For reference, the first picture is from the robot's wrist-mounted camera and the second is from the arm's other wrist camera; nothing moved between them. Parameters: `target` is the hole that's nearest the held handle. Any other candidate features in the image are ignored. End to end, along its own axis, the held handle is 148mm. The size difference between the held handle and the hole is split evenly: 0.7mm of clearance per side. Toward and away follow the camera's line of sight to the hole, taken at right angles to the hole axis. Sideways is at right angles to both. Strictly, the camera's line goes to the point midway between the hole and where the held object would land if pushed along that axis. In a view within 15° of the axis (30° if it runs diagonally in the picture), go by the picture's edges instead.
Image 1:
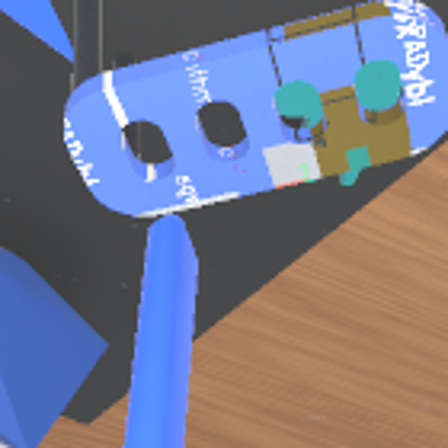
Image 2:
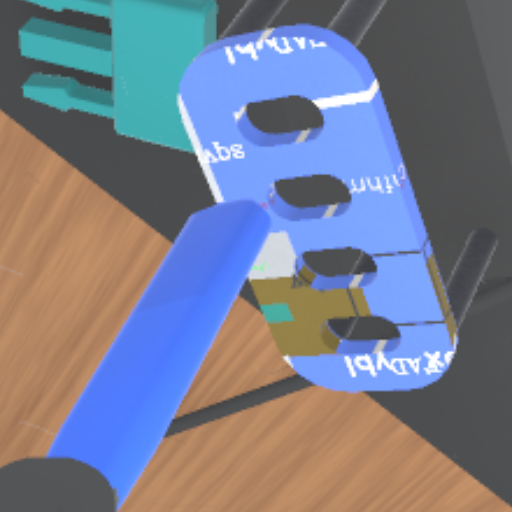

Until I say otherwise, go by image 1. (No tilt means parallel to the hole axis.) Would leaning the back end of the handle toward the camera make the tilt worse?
Yes
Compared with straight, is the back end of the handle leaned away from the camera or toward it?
Toward the camera
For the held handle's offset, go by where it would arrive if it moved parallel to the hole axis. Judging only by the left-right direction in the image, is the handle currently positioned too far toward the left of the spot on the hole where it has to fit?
No
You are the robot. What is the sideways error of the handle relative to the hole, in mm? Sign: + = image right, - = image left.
+4 mm
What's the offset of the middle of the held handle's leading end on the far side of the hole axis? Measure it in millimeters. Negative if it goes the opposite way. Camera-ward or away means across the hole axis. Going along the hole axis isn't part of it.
0
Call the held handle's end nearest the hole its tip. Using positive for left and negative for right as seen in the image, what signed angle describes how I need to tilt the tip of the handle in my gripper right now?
6°
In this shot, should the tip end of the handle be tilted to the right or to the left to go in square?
It should be tilted to the left.
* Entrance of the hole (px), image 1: (147, 151)
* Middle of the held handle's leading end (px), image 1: (175, 231)
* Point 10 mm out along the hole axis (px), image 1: (149, 195)
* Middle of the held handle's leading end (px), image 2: (236, 212)
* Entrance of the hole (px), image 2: (279, 121)
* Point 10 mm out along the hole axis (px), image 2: (255, 158)
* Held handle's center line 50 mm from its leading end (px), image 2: (118, 420)
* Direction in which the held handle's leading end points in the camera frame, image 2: [0.34, -0.62, 0.70]
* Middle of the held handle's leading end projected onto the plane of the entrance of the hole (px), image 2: (280, 146)
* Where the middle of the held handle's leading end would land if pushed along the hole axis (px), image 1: (172, 151)
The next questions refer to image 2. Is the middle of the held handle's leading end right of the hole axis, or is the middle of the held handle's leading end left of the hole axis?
Right
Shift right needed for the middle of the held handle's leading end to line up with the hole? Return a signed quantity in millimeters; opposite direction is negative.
-2
